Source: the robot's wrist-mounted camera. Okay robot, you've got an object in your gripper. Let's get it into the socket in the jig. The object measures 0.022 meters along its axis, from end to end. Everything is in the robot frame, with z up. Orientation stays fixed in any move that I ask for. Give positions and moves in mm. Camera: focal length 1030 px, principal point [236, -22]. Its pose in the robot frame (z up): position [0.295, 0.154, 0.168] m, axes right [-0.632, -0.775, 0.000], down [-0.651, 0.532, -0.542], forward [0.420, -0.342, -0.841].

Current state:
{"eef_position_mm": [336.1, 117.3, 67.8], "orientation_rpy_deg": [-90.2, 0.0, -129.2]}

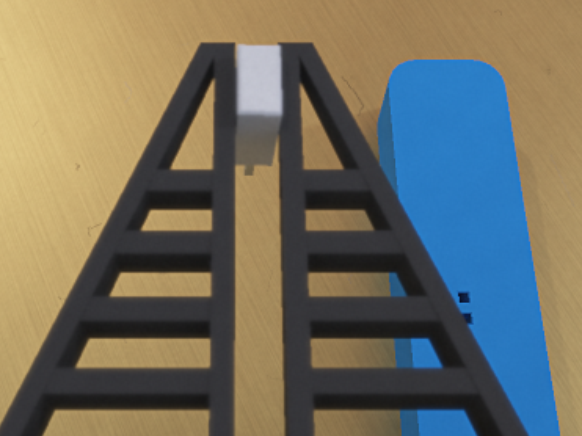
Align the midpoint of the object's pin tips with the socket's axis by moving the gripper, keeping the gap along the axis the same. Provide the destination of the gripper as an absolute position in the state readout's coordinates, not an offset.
[310.9, 90.3, 67.8]
